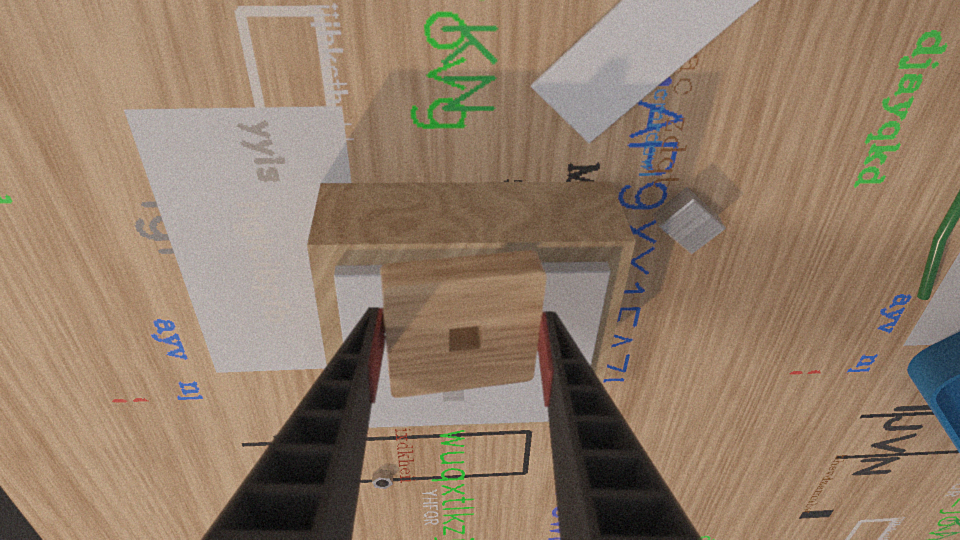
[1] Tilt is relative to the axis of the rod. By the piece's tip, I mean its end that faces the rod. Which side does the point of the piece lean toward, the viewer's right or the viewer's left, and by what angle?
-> The viewer's left, 7.1°
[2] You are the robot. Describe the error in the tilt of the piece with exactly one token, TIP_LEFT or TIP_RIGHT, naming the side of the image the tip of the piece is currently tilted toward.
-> TIP_LEFT
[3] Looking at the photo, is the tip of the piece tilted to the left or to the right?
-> To the left.
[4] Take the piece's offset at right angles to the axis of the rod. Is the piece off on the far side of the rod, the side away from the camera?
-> No
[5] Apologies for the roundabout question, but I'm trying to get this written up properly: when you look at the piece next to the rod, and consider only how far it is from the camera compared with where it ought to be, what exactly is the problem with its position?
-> It's too close to the camera
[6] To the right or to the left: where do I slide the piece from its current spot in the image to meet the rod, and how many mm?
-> To the left, 2.9 mm
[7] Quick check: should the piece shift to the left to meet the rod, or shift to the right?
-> It should shift to the left.
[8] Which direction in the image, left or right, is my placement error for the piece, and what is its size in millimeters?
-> Right, 2.9 mm
